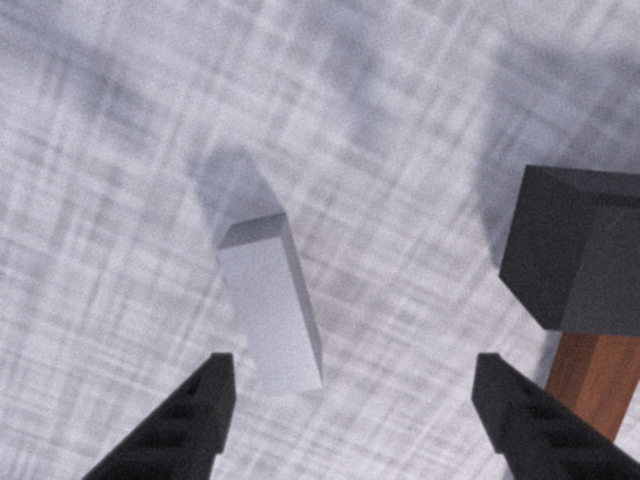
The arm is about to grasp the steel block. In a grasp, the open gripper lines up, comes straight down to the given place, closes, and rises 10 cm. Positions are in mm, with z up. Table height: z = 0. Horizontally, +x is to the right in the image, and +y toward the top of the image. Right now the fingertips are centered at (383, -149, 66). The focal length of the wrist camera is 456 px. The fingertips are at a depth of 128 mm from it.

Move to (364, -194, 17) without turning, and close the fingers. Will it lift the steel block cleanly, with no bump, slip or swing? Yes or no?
No

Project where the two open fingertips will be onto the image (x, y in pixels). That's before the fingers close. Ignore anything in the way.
(215, 390) and (376, 390)

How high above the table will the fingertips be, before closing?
17 mm
